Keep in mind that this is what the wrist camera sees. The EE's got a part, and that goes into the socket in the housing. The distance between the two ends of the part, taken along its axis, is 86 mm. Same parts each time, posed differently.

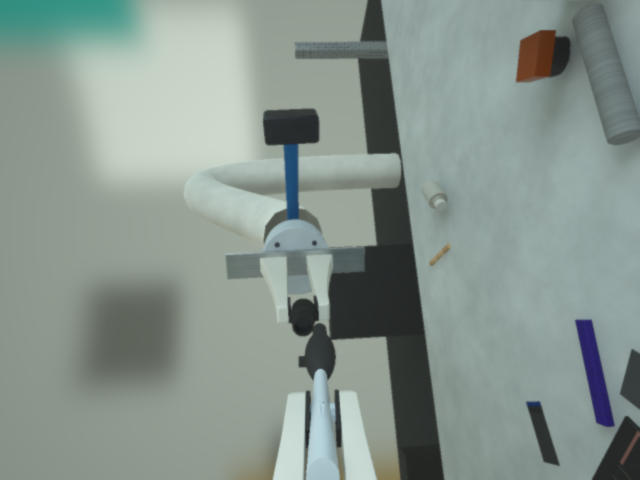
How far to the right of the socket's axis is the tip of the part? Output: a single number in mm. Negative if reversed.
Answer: 9
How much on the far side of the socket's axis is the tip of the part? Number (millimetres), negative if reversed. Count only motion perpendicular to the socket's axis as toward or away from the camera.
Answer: 2
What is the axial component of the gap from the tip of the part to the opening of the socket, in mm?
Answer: 0 mm

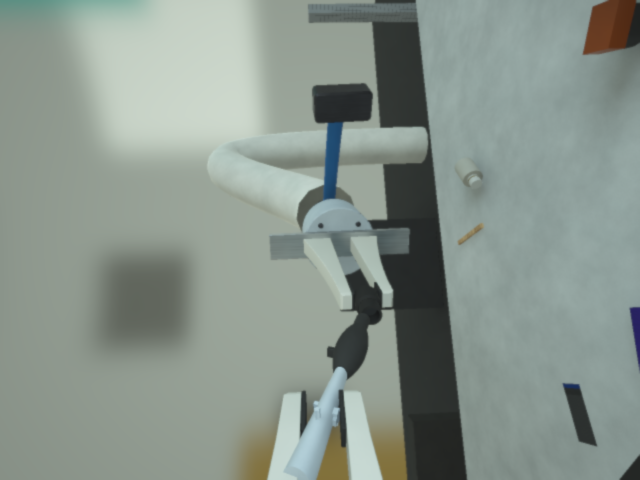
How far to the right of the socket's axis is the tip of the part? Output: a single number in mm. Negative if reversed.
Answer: -5
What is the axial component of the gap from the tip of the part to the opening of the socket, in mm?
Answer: 3 mm

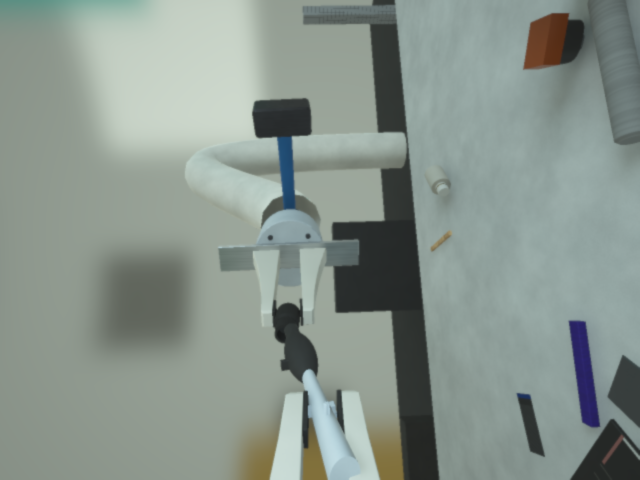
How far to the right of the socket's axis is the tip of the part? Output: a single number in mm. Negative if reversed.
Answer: 3
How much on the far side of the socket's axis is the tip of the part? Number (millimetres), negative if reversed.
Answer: -4
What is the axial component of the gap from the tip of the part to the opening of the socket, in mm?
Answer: 1 mm

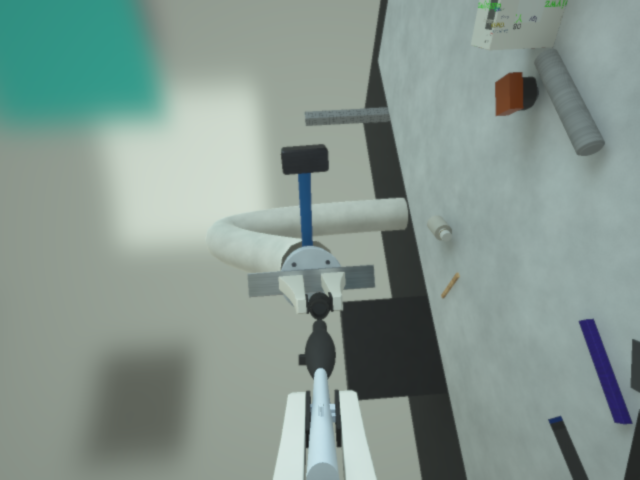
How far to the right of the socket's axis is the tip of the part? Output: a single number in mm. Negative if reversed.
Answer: 0
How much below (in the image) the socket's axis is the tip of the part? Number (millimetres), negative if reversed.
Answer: 2
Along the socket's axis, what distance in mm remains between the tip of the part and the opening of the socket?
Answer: Can't tell exactly from nearly end-on: about 18 to 40 mm. A side view would settle it.

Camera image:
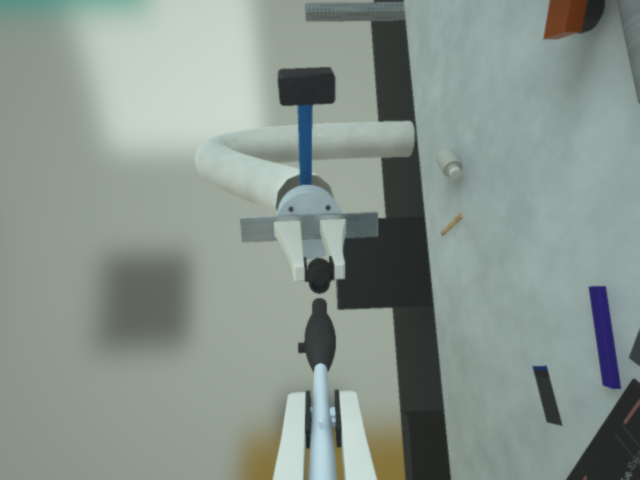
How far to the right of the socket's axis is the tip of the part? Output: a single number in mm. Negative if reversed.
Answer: 0
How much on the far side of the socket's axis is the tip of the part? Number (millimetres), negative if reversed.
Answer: 6
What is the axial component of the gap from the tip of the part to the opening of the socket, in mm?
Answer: 11 mm

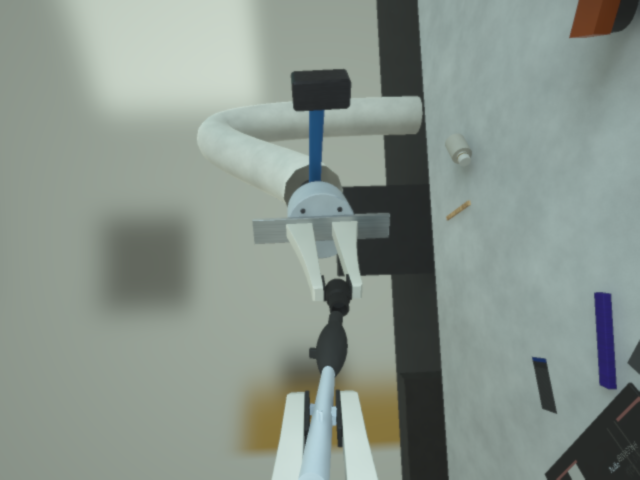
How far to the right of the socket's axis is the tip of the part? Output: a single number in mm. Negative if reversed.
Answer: -2
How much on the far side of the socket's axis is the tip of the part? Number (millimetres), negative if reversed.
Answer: -4
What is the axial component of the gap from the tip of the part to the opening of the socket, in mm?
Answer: 12 mm

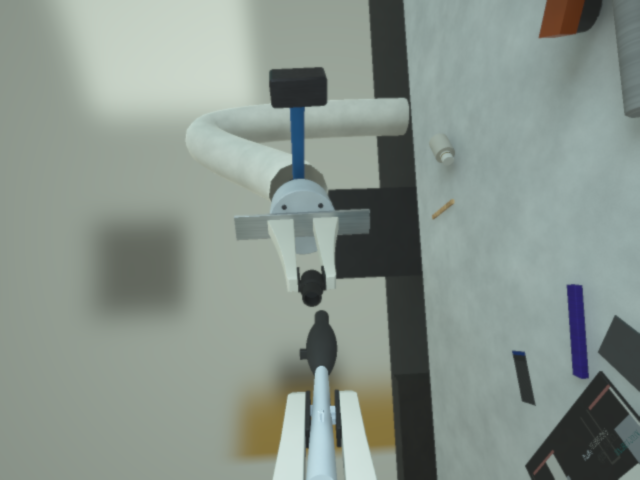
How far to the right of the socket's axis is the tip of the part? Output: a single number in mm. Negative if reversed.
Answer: 5
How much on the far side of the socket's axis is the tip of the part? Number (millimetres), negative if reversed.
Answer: 0
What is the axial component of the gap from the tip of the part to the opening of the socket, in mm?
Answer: 18 mm

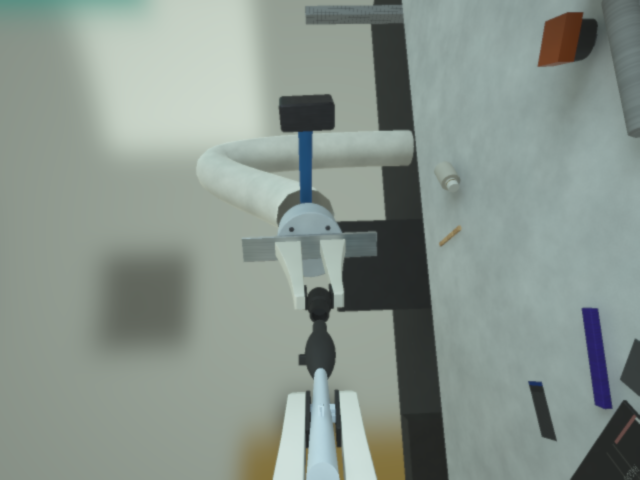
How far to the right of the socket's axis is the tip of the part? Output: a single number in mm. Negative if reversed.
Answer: 0
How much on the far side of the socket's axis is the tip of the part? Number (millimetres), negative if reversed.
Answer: 0
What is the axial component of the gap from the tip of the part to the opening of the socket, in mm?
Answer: 11 mm
